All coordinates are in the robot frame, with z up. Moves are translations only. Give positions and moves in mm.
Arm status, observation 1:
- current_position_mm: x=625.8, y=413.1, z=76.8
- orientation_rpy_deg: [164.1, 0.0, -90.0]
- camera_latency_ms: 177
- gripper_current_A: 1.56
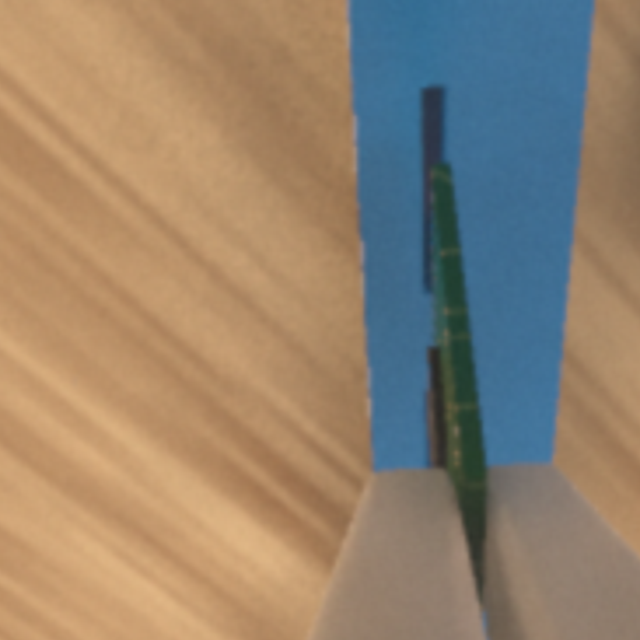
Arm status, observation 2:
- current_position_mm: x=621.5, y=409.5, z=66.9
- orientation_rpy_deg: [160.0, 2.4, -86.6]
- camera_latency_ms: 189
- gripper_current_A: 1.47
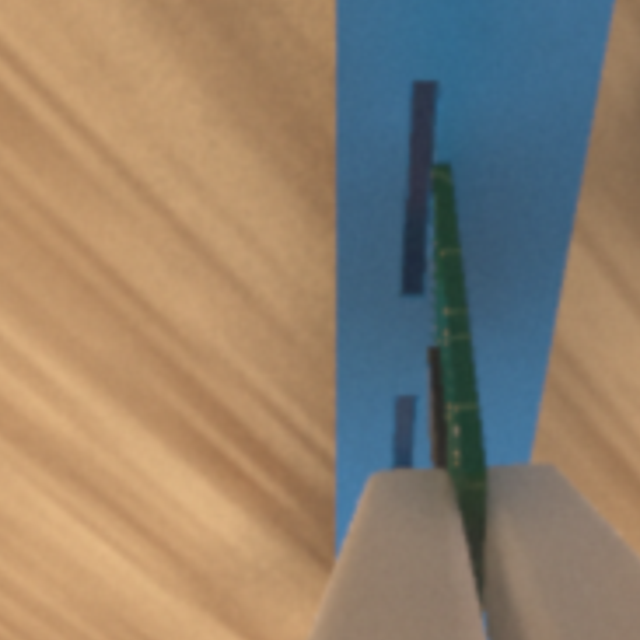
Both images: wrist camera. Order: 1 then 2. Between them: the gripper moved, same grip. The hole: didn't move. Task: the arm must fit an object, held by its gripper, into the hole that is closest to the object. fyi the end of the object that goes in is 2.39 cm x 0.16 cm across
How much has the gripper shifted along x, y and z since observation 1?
x=-4.3, y=-3.6, z=-9.9
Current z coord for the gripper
66.9
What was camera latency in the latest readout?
189 ms
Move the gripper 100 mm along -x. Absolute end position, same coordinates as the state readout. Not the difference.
x=521.5, y=409.5, z=66.9
